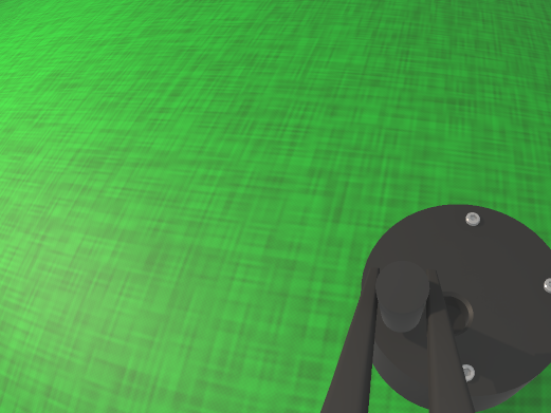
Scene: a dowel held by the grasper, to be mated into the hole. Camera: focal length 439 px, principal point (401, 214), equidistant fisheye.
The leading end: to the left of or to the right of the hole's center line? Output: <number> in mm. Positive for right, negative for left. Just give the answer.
-15.7
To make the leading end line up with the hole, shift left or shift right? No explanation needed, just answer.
right
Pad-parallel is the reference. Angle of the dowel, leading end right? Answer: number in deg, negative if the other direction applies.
0
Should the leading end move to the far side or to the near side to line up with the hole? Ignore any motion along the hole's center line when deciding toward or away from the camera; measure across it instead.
far side
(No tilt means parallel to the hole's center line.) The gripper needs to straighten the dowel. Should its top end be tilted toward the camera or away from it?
away
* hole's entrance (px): (448, 313)
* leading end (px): (401, 312)
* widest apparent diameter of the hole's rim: 42 px
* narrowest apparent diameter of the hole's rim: 38 px
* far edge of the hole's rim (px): (453, 295)
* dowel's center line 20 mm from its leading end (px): (401, 301)
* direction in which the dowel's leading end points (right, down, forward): [-0.01, 0.38, 0.93]
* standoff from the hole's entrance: 6.1 mm
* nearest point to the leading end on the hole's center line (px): (451, 306)
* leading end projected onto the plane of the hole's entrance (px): (400, 319)
